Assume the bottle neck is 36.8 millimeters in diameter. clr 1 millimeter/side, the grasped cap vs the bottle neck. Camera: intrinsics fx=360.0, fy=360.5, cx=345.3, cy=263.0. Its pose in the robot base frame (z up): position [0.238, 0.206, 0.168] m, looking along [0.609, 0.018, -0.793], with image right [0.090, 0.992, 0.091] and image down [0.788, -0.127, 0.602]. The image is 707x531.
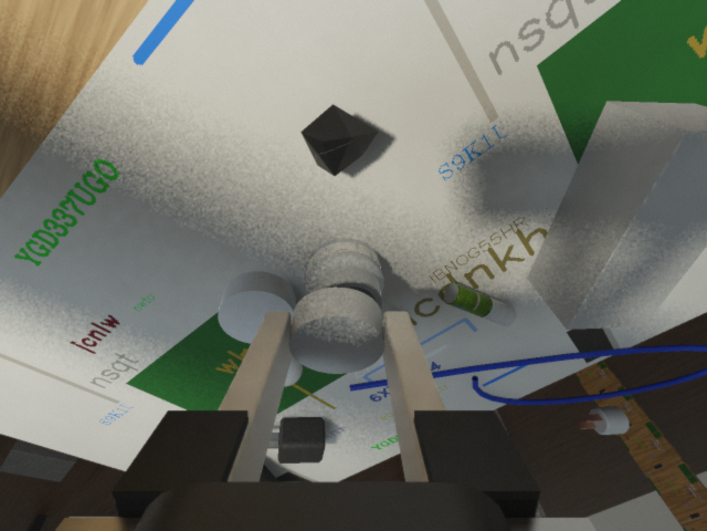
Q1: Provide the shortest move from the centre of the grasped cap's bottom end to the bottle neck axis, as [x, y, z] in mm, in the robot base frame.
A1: [4.4, 6.0, 0.0]

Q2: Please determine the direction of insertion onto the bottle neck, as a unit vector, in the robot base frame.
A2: [0.00, 0.00, -1.00]

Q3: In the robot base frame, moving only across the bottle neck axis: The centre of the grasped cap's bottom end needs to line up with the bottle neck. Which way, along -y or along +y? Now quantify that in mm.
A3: +y, 6.0 mm

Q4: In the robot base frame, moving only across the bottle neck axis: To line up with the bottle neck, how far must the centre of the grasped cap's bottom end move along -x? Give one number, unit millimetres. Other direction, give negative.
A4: -4.4

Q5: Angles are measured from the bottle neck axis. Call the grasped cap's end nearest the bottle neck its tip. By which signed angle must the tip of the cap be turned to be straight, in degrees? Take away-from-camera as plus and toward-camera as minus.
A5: +4°

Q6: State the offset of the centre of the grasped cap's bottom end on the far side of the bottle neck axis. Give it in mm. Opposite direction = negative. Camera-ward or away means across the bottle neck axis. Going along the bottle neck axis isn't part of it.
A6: -4.4

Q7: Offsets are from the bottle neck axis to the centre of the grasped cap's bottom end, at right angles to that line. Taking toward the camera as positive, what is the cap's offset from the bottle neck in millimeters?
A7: 4.4 mm
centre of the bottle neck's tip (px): x=348, y=308
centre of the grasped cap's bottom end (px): x=337, y=318
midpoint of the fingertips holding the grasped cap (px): x=337, y=333
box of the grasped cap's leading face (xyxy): [293, 286, 381, 344]
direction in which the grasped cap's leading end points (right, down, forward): [0.00, -0.66, 0.75]
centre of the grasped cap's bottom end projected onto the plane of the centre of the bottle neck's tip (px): x=336, y=303
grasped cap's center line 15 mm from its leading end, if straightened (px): x=340, y=341
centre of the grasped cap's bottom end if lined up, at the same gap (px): x=350, y=322
